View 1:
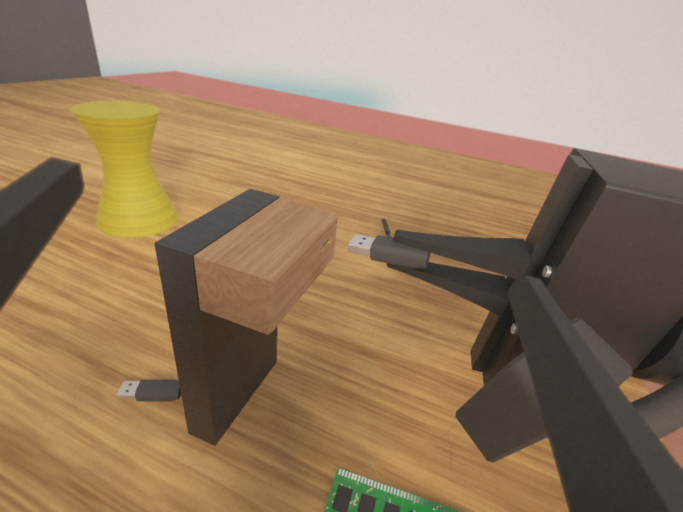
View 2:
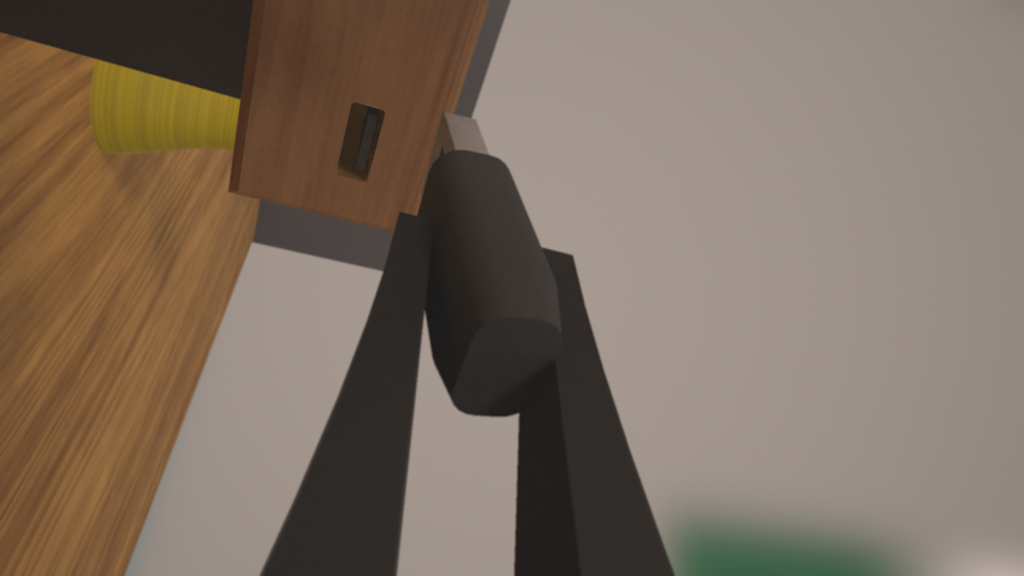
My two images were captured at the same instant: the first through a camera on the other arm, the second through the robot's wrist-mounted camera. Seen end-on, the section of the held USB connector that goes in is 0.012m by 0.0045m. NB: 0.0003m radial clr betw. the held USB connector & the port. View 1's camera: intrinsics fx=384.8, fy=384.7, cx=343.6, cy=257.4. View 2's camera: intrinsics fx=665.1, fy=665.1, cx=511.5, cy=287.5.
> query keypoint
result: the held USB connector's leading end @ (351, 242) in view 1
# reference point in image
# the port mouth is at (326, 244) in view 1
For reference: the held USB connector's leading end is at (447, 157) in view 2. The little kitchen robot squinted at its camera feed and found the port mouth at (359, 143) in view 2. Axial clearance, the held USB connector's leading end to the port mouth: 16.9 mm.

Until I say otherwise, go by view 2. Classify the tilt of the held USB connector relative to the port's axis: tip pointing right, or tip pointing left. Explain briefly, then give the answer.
Tip at (447, 157)
30 mm back along its center line: (487, 302)
If it were straight, that would be at (457, 298)
The difference has a component of 30.8 px right
At about 10.43 px/mm, that's 30.8 / 10.43 = 3.0 mm
Its rear end leans asin(3.0 / 30) = 6° that way, so its tip points left
Answer: left
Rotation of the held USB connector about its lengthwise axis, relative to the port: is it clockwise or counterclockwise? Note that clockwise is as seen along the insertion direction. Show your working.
Across its tip, its midline runs from (430, 153) to (464, 160)
Matched to the port, that would run from (431, 153) to (463, 161)
So it's rolled about 2° counterclockwise
Answer: counterclockwise
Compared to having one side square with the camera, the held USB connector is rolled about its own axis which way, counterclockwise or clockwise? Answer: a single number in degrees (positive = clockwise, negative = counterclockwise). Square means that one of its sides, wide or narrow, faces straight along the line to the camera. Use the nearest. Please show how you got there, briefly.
Across its tip, its midline runs from (430, 153) to (464, 160)
Square to the camera, that would run from (430, 161) to (464, 152)
So it's rolled about 29° clockwise
Answer: 29
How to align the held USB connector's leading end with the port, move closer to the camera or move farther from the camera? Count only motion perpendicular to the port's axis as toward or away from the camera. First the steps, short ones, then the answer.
View 2: tip at (447, 157), port at (359, 143)
View 1: tip at (351, 242), port at (326, 244)
Let g be the gap along the axis, d the offset away from view 2's camera, and s the offset to the right in view 2
s ≈ 12.3 mm
In view 2 it looks -0.7 mm out along the axis: 0.43 g + 0.89 d - 0.12 s = -0.7
In view 1 it looks 12.0 mm out along the axis: 0.95 g + 0.22 d - 0.21 s = 12.0
Solving: g = 17.1 mm, d = -7.4 mm
Answer: farther
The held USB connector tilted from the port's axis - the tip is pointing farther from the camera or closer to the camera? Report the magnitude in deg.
closer, 1°
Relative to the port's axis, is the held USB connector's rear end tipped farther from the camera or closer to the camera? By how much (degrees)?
farther, 1°
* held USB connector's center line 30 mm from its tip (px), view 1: (409, 253)
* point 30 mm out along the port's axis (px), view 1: (378, 258)
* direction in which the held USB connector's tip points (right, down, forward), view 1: [-0.93, -0.19, 0.31]
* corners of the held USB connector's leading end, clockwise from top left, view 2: (442, 110), (476, 118), (452, 199), (420, 193)
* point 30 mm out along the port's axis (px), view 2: (341, 253)
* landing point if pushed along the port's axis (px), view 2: (444, 107)
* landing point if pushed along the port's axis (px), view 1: (321, 234)
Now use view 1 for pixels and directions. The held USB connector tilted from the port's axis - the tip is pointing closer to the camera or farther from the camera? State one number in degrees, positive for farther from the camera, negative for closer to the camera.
3
